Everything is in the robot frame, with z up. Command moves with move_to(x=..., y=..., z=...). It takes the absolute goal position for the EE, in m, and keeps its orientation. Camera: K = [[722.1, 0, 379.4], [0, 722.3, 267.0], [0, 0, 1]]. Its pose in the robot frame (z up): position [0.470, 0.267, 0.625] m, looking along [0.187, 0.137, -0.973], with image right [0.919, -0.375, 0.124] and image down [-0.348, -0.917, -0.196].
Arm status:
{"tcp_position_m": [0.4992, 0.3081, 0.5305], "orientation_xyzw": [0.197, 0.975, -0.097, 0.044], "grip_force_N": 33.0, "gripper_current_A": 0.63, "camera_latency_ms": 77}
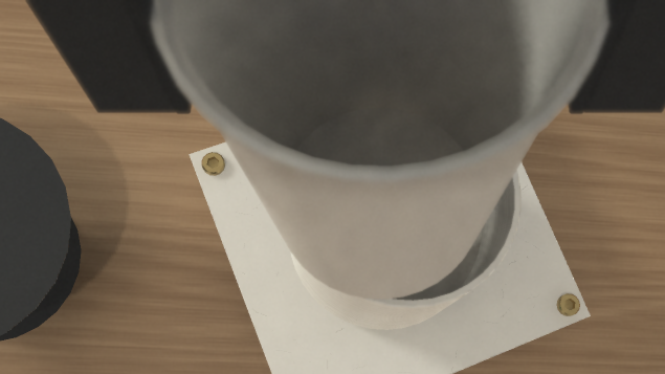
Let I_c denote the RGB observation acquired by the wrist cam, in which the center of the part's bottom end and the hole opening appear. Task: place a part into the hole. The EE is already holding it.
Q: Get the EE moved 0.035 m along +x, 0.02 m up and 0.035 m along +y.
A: move_to(x=0.5342, y=0.3431, z=0.5505)
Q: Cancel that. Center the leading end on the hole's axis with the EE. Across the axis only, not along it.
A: move_to(x=0.5077, y=0.3093, z=0.5305)
